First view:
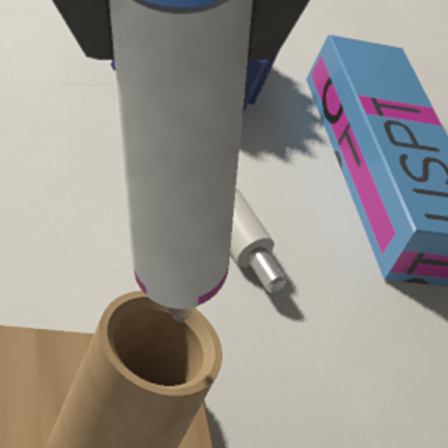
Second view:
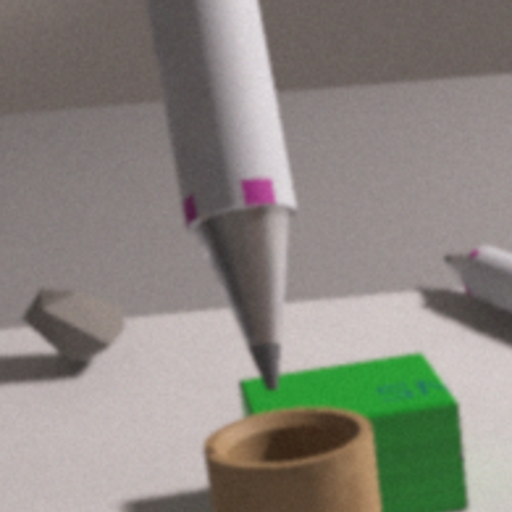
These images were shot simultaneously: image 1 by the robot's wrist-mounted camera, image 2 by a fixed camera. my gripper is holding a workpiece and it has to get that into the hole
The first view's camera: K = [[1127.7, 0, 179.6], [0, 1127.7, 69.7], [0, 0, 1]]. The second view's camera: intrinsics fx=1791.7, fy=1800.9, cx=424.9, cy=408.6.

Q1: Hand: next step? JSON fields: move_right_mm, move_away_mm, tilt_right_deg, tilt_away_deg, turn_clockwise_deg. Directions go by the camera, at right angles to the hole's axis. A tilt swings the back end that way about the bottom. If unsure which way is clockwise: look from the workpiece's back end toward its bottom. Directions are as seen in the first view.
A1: {"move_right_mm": -1.2, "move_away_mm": 0.1, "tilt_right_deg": 10, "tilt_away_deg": 26, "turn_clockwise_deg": 0}
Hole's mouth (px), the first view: (161, 340)
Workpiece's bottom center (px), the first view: (180, 318)
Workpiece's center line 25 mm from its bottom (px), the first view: (180, 251)
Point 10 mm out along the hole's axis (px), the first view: (181, 300)
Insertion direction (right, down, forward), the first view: [-0.32, 0.77, 0.56]
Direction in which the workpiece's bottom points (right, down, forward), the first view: [0.00, 0.55, 0.83]
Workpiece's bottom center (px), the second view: (272, 389)
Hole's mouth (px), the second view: (287, 436)
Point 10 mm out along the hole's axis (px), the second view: (277, 358)
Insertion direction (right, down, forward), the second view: [0.10, 0.94, 0.33]
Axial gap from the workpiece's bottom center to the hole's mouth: 6.4 mm
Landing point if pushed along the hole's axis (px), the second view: (279, 438)
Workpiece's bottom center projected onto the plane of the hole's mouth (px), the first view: (167, 344)
